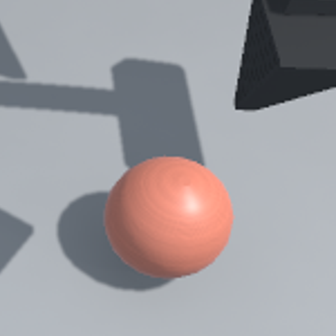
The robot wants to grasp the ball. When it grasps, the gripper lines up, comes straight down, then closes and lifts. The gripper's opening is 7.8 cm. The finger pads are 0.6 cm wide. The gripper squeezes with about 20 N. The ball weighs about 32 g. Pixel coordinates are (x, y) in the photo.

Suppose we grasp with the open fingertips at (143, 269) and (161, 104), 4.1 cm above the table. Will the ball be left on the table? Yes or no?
Yes
